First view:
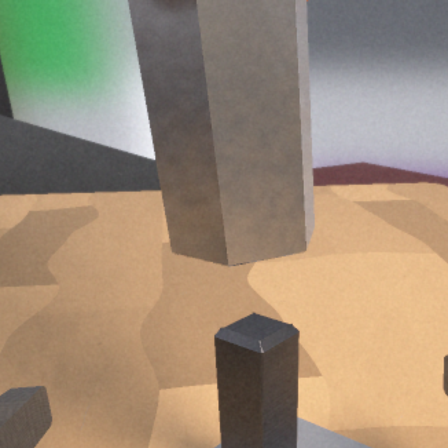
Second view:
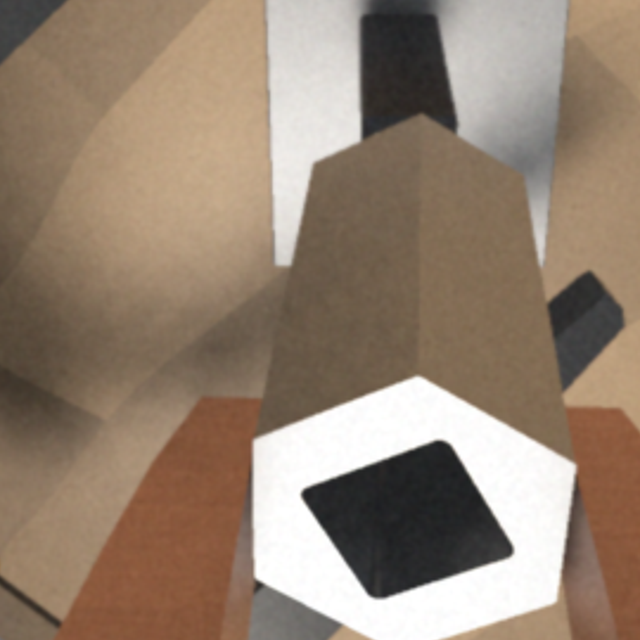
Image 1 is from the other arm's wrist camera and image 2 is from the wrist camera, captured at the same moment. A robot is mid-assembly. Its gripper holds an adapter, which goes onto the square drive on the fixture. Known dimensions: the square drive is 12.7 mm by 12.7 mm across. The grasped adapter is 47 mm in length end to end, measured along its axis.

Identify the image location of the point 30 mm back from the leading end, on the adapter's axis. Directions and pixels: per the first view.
x=227, y=53
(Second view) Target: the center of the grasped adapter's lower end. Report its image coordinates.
x=414, y=220
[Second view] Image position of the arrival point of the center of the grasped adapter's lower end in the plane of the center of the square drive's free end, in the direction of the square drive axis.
x=407, y=151
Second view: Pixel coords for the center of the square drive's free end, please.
x=409, y=164
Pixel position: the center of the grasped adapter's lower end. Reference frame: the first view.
x=246, y=240
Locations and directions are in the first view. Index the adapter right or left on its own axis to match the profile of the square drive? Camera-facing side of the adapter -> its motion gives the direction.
Left
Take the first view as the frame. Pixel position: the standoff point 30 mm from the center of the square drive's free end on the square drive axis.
x=253, y=166
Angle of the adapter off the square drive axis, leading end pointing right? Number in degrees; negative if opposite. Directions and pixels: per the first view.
4
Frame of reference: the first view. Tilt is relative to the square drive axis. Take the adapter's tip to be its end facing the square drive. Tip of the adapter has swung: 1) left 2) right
2
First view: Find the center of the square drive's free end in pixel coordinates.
x=256, y=325
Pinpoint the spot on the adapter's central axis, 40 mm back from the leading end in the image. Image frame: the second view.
x=409, y=462
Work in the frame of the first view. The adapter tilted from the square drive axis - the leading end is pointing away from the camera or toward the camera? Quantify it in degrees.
Away, 1°
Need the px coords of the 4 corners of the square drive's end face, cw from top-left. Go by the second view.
x=369, y=128, x=451, y=128, x=447, y=198, x=369, y=198
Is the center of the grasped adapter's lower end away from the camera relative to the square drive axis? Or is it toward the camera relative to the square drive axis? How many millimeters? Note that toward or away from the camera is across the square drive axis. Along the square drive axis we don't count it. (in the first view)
Away, 1.0 mm
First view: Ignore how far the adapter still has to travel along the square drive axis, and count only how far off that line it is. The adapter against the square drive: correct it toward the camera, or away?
toward the camera
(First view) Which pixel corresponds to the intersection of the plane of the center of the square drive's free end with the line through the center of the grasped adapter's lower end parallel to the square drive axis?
x=248, y=324
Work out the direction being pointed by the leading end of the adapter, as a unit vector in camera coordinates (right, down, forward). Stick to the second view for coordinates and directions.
[0.08, -0.40, 0.91]
